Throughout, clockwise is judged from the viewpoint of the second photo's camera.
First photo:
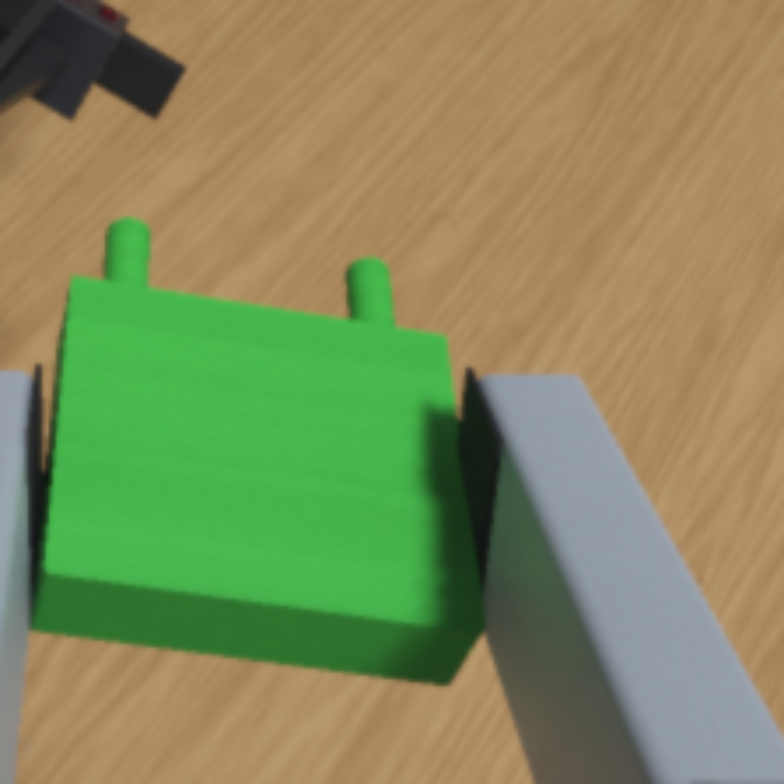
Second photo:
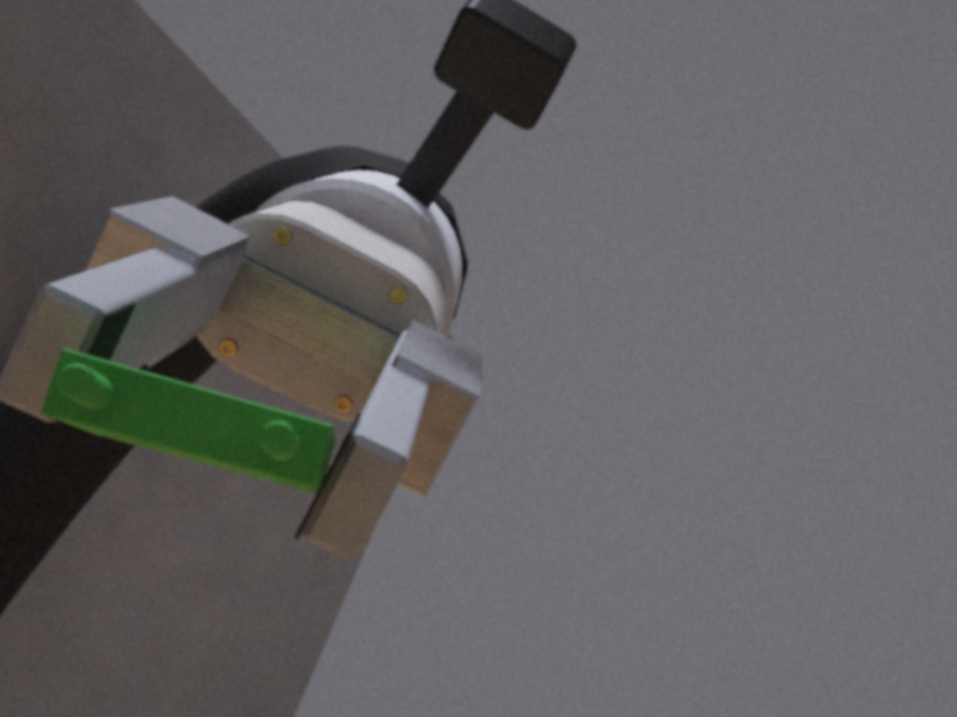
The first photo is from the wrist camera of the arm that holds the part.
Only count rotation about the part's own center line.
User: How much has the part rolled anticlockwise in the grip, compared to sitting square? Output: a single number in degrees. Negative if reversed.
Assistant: +10

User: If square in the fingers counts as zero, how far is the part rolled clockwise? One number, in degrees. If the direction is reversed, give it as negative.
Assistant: -10

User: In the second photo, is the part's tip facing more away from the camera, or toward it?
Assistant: toward
